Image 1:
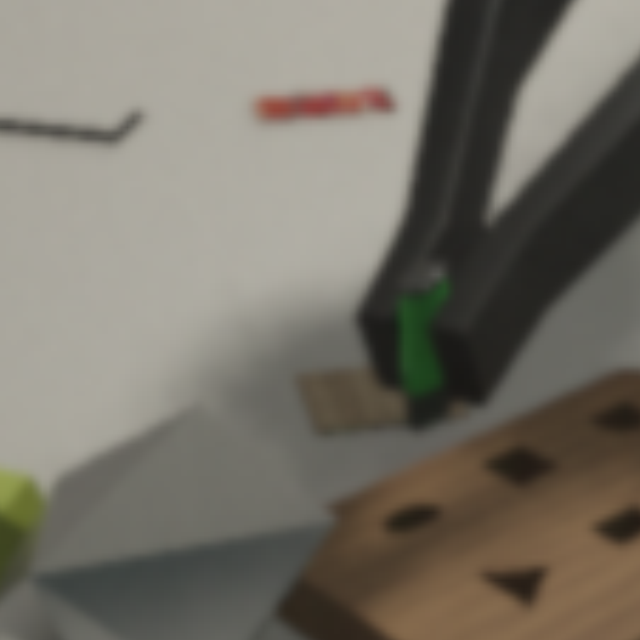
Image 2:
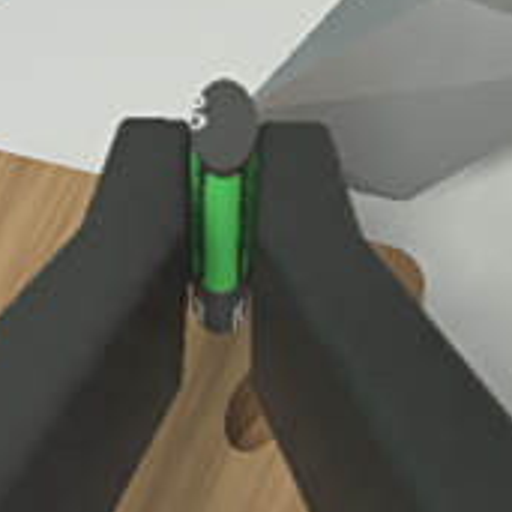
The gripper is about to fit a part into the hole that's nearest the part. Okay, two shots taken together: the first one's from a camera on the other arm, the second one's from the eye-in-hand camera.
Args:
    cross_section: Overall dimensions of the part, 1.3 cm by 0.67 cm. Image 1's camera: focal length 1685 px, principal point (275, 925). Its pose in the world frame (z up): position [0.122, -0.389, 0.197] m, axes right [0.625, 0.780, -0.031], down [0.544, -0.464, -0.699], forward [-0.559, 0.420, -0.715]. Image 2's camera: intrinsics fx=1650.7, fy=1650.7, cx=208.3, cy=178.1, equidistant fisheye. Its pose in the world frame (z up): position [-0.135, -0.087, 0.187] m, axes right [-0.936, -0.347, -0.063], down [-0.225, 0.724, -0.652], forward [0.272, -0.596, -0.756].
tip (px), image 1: (430, 415)
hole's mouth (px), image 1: (412, 517)
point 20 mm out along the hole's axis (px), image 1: (414, 425)
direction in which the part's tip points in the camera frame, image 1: [0.11, 0.71, 0.70]
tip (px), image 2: (219, 288)
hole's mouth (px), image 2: (259, 406)
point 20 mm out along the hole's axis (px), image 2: (252, 311)
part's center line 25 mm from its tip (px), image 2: (224, 136)
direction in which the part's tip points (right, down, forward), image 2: [-0.01, 0.67, 0.74]
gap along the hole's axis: 23.4 mm
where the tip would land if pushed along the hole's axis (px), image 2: (230, 401)
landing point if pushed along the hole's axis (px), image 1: (425, 524)

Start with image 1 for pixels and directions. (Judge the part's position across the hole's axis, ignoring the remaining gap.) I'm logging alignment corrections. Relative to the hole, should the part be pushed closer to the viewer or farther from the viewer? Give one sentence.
It should be pushed farther from the viewer.

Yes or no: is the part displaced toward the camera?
Yes

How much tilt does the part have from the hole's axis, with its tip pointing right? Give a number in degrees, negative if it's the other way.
5

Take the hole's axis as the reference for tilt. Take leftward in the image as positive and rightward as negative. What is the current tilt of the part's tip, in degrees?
-5°

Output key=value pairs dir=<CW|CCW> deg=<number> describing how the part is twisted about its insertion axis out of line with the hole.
dir=CCW deg=19

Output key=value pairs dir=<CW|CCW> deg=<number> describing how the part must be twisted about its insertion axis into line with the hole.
dir=CW deg=19

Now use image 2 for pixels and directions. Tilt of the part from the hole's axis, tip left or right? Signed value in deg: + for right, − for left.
-4
